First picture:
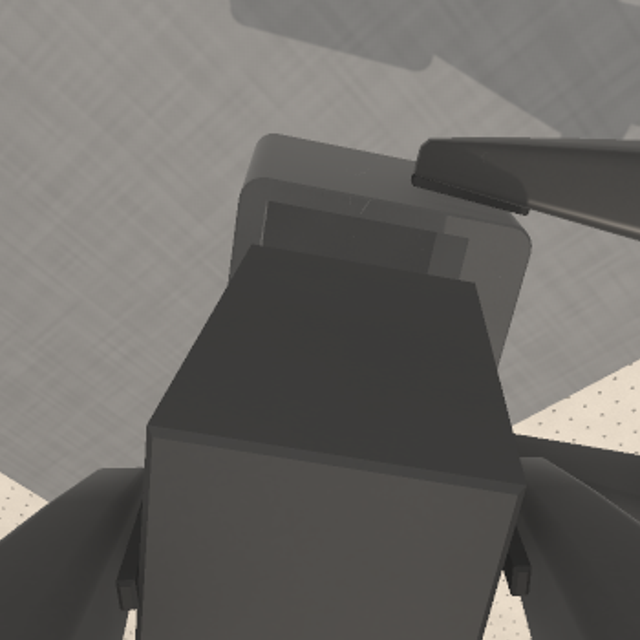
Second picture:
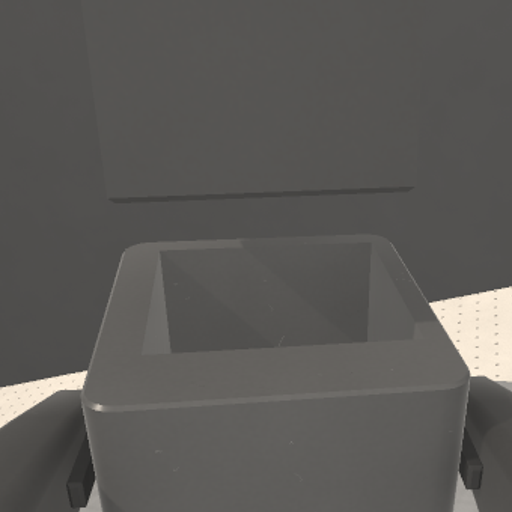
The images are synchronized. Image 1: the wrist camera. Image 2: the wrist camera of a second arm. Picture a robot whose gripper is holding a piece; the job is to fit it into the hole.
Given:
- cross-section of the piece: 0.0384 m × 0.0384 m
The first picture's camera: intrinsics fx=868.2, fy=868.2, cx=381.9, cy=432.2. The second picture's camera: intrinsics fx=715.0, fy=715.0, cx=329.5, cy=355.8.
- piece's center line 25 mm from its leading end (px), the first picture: (338,427)
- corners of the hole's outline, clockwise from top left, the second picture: (159,250), (371,242), (424,338), (141,355)
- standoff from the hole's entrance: 18.7 mm
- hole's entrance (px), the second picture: (275,289)
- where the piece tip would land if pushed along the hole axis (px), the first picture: (344,327)
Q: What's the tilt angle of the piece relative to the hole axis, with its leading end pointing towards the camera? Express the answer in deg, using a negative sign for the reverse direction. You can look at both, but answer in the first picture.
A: -1
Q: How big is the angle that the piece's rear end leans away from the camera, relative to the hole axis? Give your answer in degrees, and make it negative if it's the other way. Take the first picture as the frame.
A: -1
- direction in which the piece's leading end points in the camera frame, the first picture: [0.02, -0.46, 0.89]
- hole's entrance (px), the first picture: (350,316)
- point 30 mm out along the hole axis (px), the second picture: (270,93)
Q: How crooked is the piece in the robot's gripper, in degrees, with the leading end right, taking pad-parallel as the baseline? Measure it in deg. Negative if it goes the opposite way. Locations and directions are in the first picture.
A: 5
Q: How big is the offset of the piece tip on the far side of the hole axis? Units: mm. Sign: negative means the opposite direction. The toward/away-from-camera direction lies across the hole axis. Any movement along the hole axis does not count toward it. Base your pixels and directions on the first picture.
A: 2.2
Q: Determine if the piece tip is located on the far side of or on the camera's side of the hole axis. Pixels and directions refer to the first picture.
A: far side
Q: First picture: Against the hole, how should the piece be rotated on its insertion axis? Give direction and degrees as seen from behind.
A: Clockwise 2°
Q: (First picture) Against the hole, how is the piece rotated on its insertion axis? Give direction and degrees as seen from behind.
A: Anticlockwise 2°
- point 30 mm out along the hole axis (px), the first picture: (357,378)
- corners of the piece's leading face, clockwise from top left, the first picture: (256,248), (469,285), (427,468), (236,437)
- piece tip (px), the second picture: (254,172)
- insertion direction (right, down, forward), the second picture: [-0.01, 0.87, 0.49]
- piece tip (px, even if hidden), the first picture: (347,364)
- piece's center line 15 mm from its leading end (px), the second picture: (249,63)
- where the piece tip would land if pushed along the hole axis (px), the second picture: (259,287)
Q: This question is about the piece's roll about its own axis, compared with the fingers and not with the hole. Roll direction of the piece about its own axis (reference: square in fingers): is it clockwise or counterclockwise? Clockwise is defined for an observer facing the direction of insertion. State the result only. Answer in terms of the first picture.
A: clockwise
